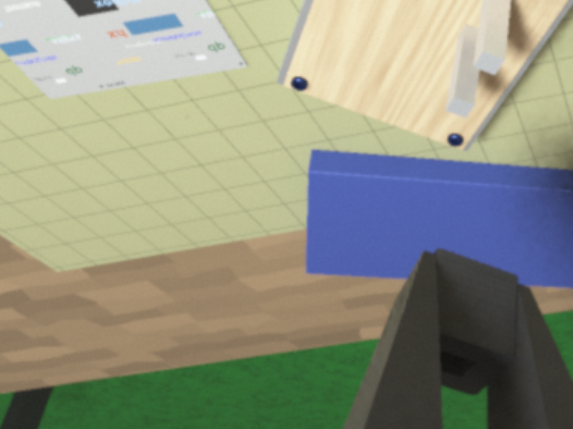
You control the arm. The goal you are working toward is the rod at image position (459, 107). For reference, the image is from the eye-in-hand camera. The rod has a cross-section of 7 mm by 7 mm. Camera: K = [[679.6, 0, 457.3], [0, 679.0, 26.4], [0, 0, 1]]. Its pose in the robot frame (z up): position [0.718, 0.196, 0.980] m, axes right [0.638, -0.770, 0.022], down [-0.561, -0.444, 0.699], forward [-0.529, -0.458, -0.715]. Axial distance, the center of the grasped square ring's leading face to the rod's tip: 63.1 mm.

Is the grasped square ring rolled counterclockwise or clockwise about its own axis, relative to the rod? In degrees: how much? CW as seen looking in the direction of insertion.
1 degree clockwise
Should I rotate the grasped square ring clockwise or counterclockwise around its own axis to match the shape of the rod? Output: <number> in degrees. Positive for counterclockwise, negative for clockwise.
1
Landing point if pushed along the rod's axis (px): (484, 81)
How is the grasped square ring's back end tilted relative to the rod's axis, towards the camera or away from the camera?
Towards
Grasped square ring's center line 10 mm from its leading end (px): (456, 325)
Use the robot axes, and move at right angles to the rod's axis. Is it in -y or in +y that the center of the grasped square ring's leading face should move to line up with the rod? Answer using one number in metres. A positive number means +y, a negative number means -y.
-0.0025
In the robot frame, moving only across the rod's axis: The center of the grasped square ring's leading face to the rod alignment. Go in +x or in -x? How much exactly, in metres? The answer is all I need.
0.0142 m -x
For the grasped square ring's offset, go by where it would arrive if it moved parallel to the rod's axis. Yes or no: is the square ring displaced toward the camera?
Yes
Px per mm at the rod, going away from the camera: 2.2
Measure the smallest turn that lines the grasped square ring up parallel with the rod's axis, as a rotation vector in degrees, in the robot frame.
[2, -3, 1]
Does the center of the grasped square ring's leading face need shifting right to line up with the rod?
No
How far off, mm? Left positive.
-6.2 mm
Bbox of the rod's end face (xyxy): [445, 97, 474, 118]
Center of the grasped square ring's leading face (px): (460, 282)
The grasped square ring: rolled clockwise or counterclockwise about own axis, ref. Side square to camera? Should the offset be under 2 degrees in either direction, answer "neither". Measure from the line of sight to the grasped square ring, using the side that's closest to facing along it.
Clockwise
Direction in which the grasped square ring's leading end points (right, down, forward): [0.10, -0.60, 0.79]
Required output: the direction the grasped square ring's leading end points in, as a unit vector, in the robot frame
[-0.02, -0.17, -0.99]
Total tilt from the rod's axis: 4 degrees
